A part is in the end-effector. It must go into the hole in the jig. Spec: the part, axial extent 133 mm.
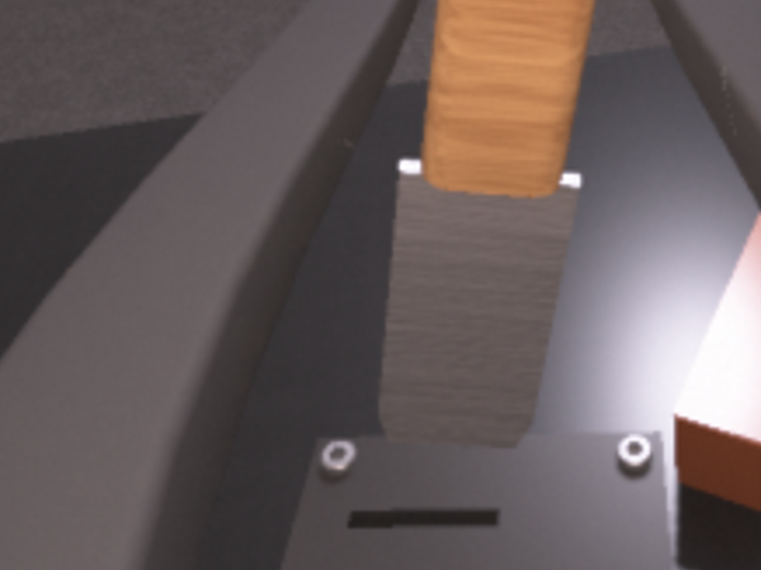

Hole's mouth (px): (423, 518)
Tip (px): (451, 442)
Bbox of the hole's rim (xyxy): [346, 508, 499, 527]
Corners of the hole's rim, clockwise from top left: (350, 510), (499, 508), (498, 526), (346, 527)
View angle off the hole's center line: 39°
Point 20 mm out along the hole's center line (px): (410, 437)
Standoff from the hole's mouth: 18.3 mm
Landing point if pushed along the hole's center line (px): (462, 515)
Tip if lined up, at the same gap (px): (411, 444)
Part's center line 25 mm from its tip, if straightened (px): (436, 332)
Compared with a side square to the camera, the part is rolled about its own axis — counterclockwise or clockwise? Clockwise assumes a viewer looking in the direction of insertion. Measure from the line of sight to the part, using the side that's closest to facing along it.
Counterclockwise
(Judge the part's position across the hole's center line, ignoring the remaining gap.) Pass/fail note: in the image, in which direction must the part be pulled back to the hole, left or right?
Left
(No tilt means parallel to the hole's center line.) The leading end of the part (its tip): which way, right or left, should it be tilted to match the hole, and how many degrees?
Right, 10°
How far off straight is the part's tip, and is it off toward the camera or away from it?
9°, away from the camera
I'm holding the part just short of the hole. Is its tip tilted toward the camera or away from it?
Away from the camera.
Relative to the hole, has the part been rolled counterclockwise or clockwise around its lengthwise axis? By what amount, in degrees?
4° counterclockwise
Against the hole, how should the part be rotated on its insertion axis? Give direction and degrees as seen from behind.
Clockwise 4°
